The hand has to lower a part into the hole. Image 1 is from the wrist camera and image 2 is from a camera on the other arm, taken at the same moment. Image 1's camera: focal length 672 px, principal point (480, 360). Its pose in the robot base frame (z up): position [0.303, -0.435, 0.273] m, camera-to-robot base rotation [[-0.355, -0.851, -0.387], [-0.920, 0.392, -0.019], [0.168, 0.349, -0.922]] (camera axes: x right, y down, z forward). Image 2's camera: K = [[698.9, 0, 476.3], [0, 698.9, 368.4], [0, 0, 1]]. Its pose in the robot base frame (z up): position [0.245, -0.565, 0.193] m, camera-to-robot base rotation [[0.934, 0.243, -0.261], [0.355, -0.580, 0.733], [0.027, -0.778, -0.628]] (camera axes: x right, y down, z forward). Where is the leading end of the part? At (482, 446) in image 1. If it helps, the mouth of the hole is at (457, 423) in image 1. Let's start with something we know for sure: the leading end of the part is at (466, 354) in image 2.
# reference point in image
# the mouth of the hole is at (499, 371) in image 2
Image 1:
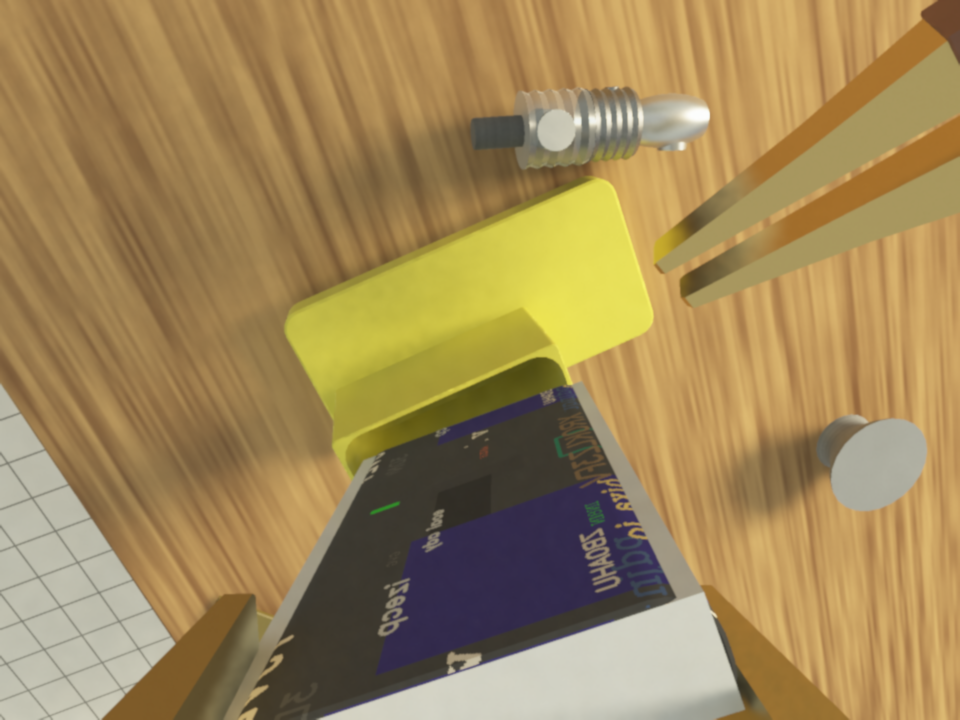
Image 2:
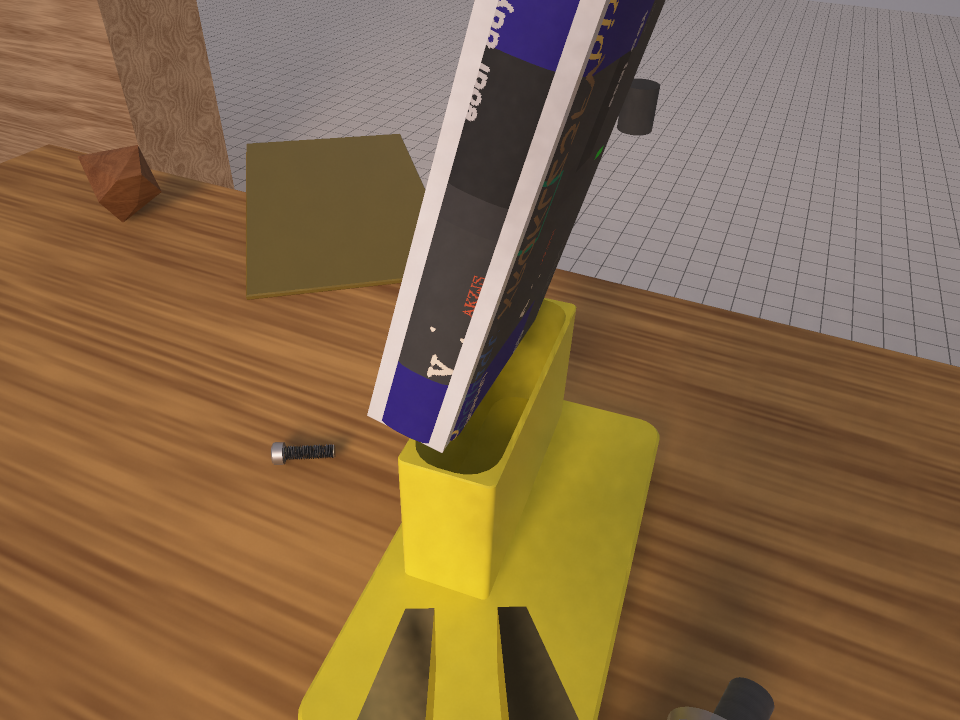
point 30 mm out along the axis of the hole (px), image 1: (472, 468)
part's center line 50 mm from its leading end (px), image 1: (479, 508)
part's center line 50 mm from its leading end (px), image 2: (527, 179)
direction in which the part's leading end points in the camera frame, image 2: [-0.28, 0.76, 0.58]
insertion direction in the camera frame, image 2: [-0.03, 0.78, 0.63]
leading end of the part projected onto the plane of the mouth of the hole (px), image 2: (465, 374)
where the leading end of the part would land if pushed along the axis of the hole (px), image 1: (479, 437)
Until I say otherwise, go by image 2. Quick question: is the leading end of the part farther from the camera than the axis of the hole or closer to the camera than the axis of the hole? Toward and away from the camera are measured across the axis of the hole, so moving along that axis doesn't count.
closer
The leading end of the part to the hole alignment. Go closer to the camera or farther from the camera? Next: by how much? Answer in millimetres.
farther, 2 mm
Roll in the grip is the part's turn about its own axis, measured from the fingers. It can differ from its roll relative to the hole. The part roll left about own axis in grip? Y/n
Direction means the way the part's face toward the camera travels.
no
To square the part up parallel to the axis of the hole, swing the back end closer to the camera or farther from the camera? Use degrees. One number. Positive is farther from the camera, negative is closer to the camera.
-2
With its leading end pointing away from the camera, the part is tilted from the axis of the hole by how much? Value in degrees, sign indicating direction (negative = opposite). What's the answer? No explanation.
-2
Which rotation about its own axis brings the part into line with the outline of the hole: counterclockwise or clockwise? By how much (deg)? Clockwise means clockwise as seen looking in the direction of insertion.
counterclockwise, 2 deg
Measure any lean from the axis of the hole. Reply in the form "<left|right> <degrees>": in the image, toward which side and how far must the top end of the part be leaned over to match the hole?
left 15
